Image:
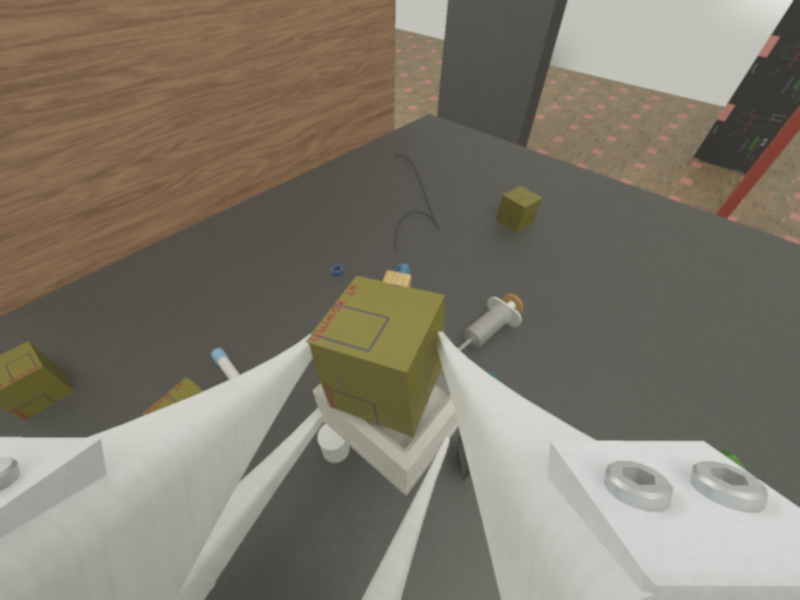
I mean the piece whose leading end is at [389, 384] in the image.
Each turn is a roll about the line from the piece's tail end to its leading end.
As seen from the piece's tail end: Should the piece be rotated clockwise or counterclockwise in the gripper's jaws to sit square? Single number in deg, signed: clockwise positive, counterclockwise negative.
-23
